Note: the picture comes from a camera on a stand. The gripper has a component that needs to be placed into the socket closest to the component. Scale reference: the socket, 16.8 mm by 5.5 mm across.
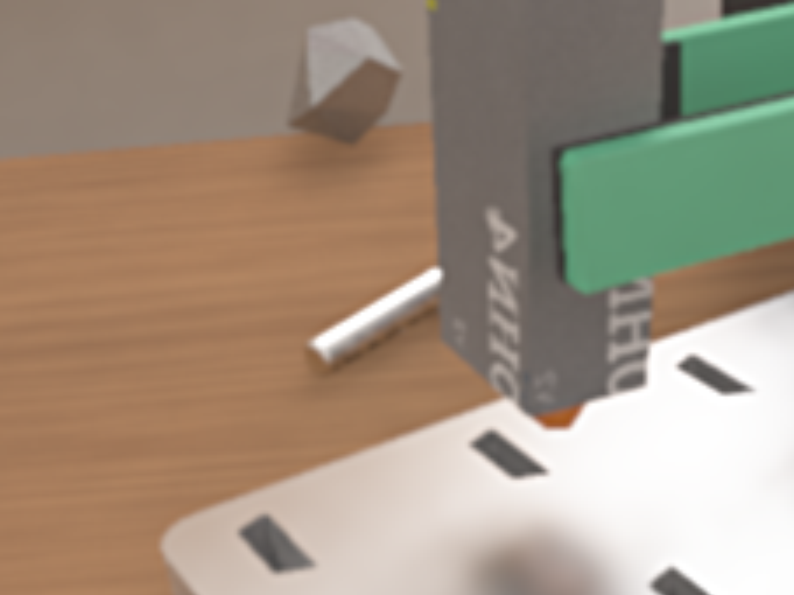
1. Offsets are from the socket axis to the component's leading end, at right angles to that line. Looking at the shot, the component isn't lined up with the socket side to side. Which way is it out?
Right

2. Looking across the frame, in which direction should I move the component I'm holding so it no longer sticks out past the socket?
To the left.

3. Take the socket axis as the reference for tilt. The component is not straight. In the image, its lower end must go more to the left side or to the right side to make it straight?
right

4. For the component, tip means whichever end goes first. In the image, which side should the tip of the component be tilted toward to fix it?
Right

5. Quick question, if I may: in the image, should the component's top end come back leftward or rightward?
It should come back 5° leftward.

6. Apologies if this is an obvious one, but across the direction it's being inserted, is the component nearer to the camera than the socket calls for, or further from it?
nearer

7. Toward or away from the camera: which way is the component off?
Toward the camera

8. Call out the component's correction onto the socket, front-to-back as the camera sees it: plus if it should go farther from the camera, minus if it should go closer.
+8.6 mm
